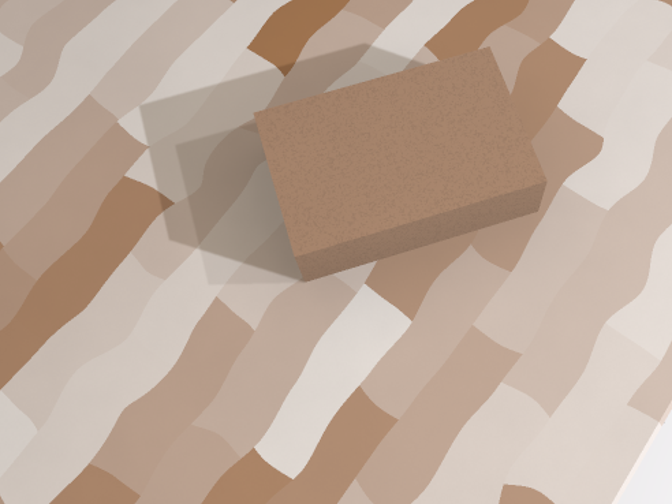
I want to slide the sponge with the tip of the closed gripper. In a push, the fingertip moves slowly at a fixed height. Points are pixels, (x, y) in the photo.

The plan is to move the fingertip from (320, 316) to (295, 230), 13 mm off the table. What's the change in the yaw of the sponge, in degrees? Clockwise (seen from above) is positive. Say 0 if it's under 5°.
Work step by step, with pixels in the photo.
In the photo, it goes mostly up.
The center of mass is at (398, 163).
The push's line passes left of the center of mass.
Pushing up, left of the center of mass, turns it clockwise.
Answer: 19
